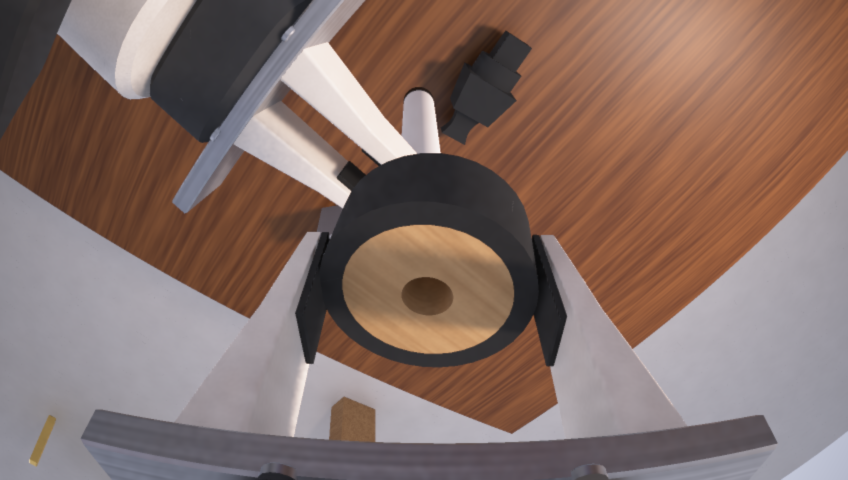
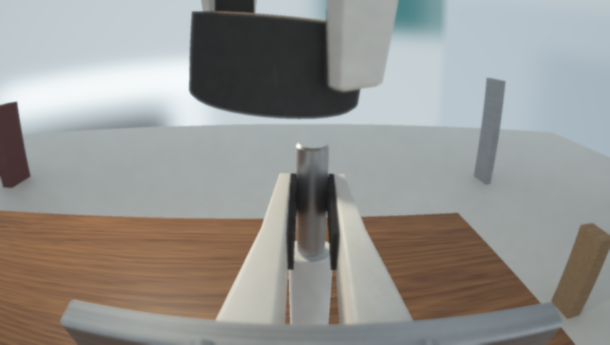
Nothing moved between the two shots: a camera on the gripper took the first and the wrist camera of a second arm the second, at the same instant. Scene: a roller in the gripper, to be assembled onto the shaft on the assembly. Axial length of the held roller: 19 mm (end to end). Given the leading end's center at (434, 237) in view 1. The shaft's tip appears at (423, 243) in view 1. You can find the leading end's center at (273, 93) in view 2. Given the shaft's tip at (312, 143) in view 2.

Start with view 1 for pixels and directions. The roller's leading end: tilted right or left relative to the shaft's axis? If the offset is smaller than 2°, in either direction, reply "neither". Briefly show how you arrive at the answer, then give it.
Leading end at (434, 237)
10 mm back along its center line: (431, 265)
If it were straight, that would be at (436, 263)
The difference has a component of 5.3 px left
At about 4.92 px/mm, that's 5.3 / 4.92 = 1.1 mm
Its tail end leans asin(1.1 / 10) = 6° that way, so its leading end points right
Answer: Right

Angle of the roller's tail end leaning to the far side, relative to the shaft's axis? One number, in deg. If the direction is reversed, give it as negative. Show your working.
If it were straight, the roller would be seen about 33° from end-on
It's seen about 36° from end-on
Its tail end leans 36 - 33 = 3° to the far side, so its leading end points to the near side
Answer: 3

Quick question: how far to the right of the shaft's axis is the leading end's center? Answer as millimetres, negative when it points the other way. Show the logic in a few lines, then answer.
Leading end at (434, 237), shaft at (423, 243)
Gap along the axis ≈ 15.1 mm
Pushed straight on, it lands at (432, 204)
Its miss has a component of 10.7 px right
Scale that way ≈ 3.96 px/mm
Offset = 10.7 / 3.96 = 2.7 mm
Answer: 2.7

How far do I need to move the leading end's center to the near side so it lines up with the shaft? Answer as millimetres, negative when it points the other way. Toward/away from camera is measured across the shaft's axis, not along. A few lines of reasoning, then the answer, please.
View 1: leading end at (434, 237), shaft at (423, 243)
View 2: leading end at (273, 93), shaft at (312, 143)
Let g be the gap along the axis, d the offset away from view 1's camera, and s the offset to the right in view 1
s ≈ 2.7 mm
In view 1 it looks -1.4 mm out along the axis: 0.55 g + 0.84 d - 0.02 s = -1.4
In view 2 it looks 12.2 mm out along the axis: 0.95 g + 0.23 d + 0.22 s = 12.2
Solving: g = 15.0 mm, d = -11.4 mm
Answer: -11.4
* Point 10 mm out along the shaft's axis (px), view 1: (424, 266)
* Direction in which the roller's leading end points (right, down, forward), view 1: [0.09, -0.58, 0.81]
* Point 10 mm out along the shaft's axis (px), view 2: (313, 108)
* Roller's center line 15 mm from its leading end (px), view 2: (279, 33)
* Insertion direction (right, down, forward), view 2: [-0.01, 0.92, 0.40]
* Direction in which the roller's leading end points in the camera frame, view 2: [-0.12, 0.89, 0.44]
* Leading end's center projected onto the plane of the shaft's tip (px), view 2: (274, 150)

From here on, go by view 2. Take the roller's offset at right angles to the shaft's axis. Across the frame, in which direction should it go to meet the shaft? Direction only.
right
